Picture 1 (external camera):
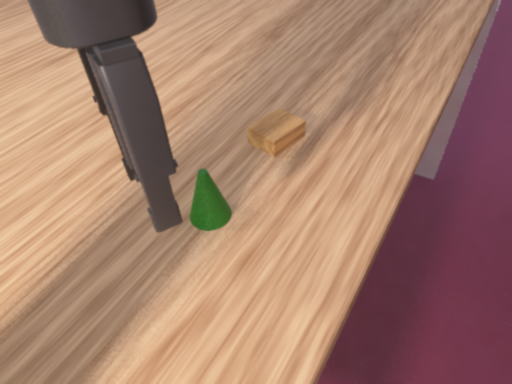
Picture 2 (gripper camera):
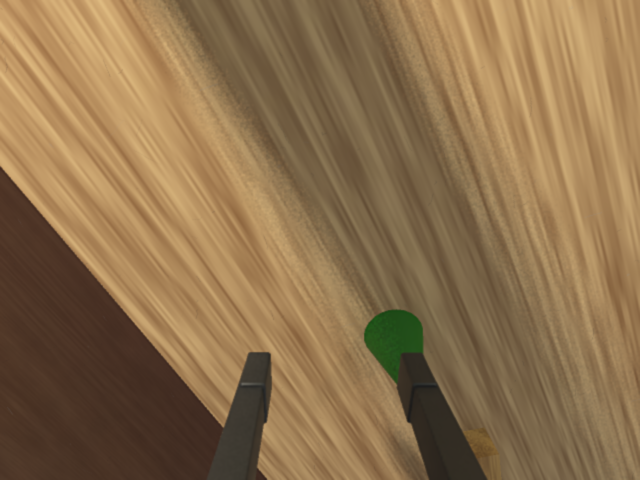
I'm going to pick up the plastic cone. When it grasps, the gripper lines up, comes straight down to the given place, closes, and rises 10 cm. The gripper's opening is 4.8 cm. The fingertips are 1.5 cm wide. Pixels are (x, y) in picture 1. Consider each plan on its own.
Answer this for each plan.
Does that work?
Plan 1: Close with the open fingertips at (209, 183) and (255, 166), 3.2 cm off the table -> No.
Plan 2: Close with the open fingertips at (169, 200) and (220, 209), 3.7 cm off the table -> No.
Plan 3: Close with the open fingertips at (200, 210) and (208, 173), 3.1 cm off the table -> Yes.
